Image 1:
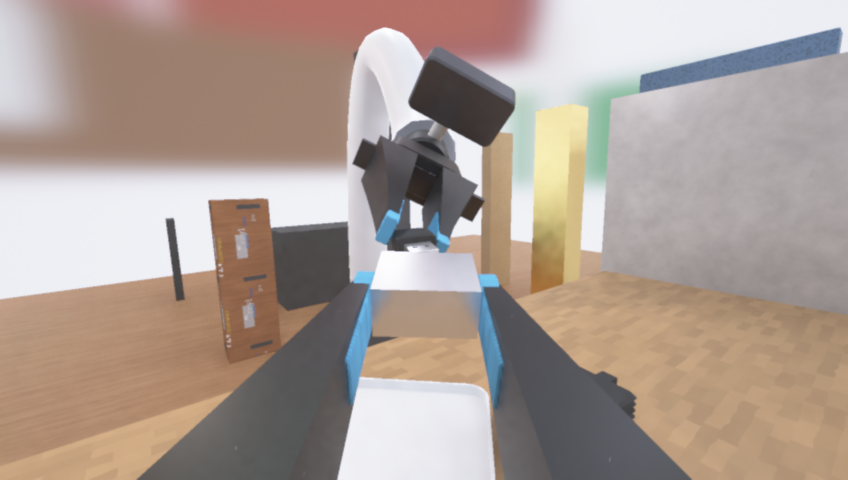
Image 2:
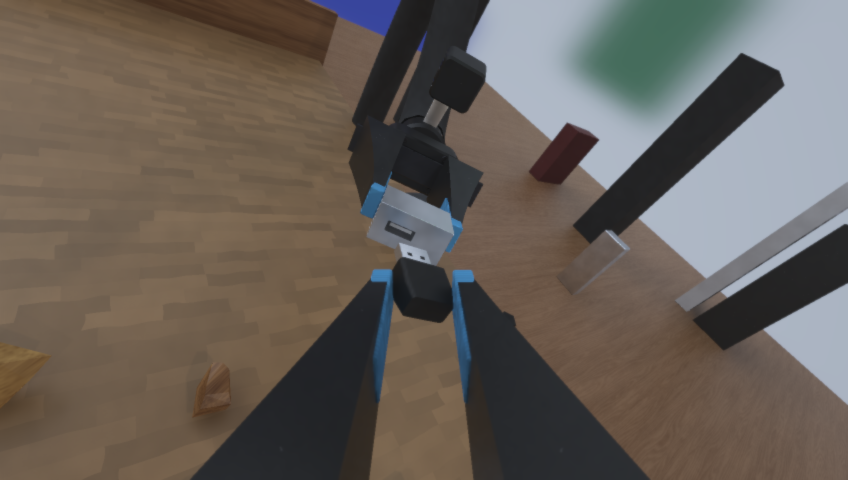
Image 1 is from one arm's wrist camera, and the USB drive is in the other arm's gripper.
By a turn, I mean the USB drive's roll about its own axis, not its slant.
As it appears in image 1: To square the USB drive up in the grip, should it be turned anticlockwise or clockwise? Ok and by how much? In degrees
clockwise, 29°
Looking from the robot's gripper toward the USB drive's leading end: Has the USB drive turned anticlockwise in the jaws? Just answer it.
no
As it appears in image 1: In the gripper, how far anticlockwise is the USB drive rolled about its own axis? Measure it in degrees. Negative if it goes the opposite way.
29
